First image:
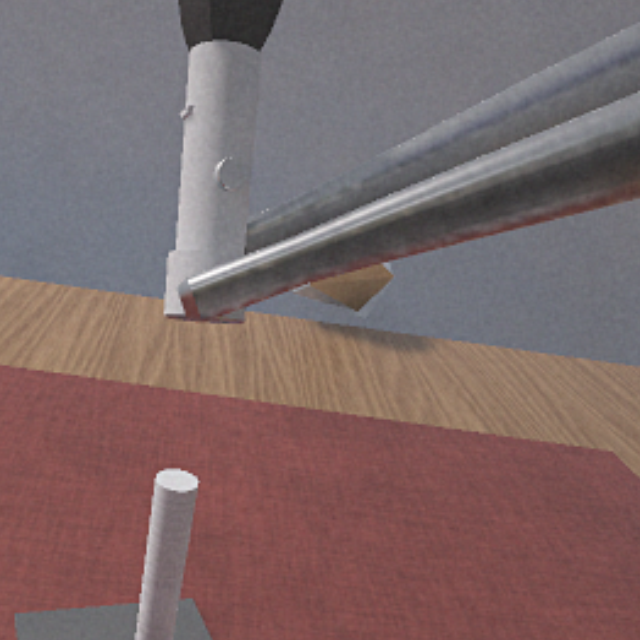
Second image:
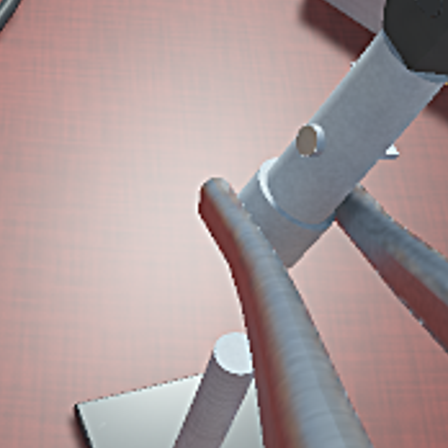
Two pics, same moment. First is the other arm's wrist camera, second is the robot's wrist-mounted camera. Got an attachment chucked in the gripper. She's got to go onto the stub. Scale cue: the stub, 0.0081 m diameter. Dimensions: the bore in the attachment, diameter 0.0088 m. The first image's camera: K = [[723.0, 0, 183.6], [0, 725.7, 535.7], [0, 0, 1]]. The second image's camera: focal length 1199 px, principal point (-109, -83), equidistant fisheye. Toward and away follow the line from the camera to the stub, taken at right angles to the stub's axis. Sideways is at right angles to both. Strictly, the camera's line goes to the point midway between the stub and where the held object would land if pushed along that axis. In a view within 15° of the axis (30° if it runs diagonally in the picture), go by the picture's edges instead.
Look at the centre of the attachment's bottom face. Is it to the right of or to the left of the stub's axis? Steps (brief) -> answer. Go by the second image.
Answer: Lower end at (260, 235), stub at (238, 353)
Gap along the axis ≈ 31.5 mm
Pushed straight on, it lands at (214, 354)
Its miss has a component of 21.7 px left
Scale that way ≈ 6.07 px/mm
Offset = 21.7 / 6.07 = 3.6 mm
Answer: Left
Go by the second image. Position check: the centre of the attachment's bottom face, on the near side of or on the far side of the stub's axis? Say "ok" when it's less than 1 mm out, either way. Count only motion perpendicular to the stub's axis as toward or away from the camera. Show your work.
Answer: The second image: lower end at (260, 235), stub at (238, 353)
The first image: lower end at (204, 320), stub at (177, 480)
Let g be the gap along the axis, d the offset away from the second image's camera, and s the offset to the right in the second image
s ≈ -3.6 mm
In the second image it looks 16.6 mm out along the axis: 0.58 g + 0.81 d + 0.01 s = 16.6
In the first image it looks 25.6 mm out along the axis: 0.87 g + 0.18 d + 0.45 s = 25.6
Solving: g = 31.7 mm, d = -2.2 mm
Answer: Near side
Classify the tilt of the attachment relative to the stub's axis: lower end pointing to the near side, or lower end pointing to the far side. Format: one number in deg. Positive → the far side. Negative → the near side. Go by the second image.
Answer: -11
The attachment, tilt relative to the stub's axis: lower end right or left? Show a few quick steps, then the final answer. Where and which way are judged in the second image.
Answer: Lower end at (260, 235)
30 mm back along its center line: (384, 91)
If it were straight, that would be at (314, 86)
The difference has a component of 68.9 px right
At about 7.72 px/mm, that's 68.9 / 7.72 = 8.9 mm
Its rear end leans asin(8.9 / 30) = 17° that way, so its lower end points left
Answer: Left
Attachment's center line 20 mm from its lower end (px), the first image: (215, 183)
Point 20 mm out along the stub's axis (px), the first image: (191, 379)
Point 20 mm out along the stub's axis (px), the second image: (268, 281)
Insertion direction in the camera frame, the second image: [-0.01, 0.80, 0.60]
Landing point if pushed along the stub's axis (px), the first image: (178, 491)
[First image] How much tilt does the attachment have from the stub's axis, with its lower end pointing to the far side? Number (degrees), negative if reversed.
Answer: -20
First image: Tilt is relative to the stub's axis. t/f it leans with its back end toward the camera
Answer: false
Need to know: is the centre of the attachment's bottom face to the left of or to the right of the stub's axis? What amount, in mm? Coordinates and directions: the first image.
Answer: Right, 0.6 mm
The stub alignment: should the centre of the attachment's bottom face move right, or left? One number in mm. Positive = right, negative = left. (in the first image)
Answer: -0.6
